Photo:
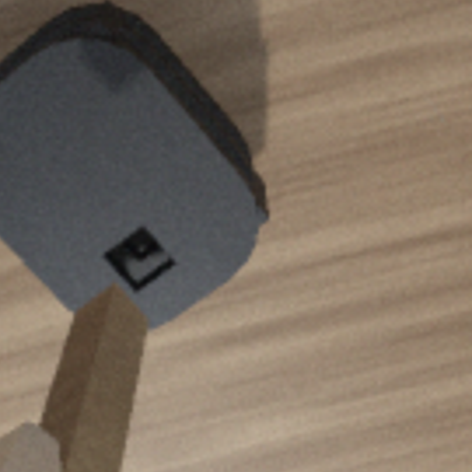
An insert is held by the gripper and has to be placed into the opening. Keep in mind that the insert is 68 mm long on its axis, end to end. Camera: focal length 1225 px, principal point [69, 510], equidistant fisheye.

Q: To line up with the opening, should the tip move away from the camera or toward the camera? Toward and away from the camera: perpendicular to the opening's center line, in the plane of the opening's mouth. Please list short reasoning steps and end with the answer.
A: Tip at [112, 315], opening at [139, 259]
Gap along the axis ≈ 31.8 mm
Pushed straight in, it lands at [123, 240]
Its miss has a component of 16.7 px toward the camera
Scale that way ≈ 4.82 px/mm
Offset = 16.7 / 4.82 = 3.5 mm
So: away
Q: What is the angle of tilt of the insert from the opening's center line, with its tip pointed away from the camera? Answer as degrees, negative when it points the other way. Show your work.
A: If it were straight, the insert would be seen about 27° from end-on
It's seen about 25° from end-on
Its rear end leans 27 - 25 = 2° toward the camera, so its tip points away from the camera
So: 2
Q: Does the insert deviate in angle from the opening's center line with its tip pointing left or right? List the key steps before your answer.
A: Tip at [112, 315]
30 mm back along its center line: [90, 399]
If it were straight, that would be at [98, 408]
The difference has a component of 8.6 px left
At about 6.94 px/mm, that's 8.6 / 6.94 = 1.2 mm
Its rear end leans asin(1.2 / 30) = 2° that way, so its tip points right
So: right
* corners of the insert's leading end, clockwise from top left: [75, 311], [115, 281], [149, 320], [109, 349]
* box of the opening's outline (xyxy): [102, 225, 176, 292]
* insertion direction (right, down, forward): [0.10, -0.58, 0.81]
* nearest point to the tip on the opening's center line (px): [130, 336]
